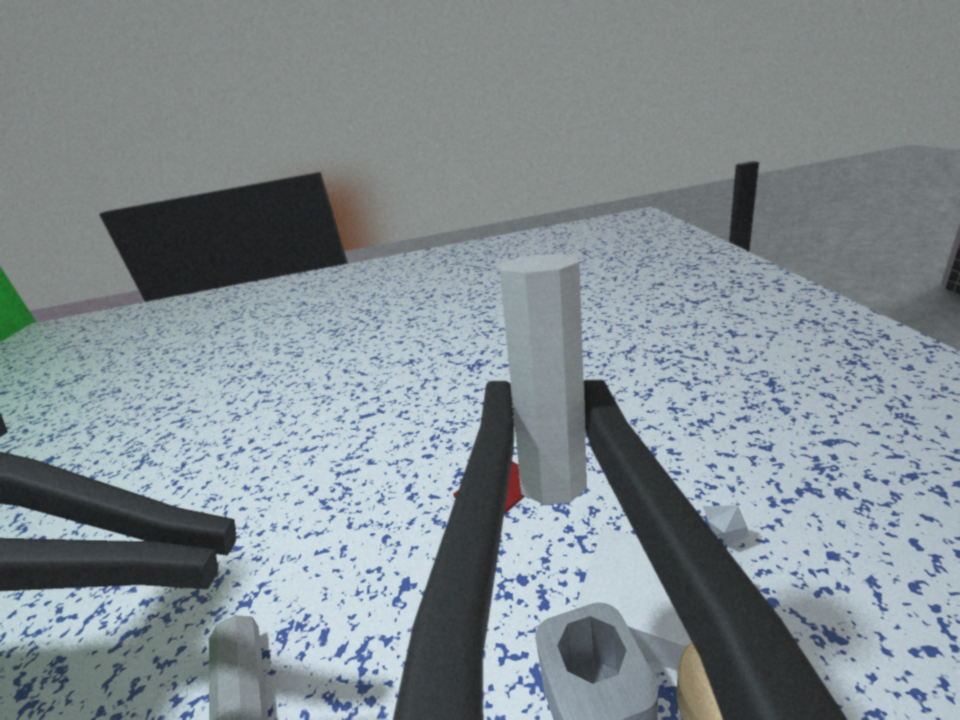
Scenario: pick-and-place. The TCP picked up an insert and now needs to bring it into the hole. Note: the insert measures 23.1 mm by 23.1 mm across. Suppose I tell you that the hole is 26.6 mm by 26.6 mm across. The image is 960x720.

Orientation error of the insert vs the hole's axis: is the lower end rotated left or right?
Left
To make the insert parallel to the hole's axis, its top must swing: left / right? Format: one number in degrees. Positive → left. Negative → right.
2.0
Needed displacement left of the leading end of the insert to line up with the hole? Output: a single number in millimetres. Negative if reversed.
-8.6
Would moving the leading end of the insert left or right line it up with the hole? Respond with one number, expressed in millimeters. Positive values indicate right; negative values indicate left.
8.6
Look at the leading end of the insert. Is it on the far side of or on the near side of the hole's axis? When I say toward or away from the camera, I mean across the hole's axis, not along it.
Far side
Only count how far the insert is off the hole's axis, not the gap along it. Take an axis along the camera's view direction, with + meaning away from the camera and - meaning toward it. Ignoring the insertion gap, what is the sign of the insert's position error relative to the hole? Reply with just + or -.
+
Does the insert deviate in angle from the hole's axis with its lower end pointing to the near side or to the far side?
Near side
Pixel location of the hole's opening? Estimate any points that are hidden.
[591, 648]
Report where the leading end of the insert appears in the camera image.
[552, 482]
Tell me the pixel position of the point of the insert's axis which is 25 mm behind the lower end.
[548, 422]
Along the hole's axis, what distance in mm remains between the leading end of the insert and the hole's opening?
85.2 mm
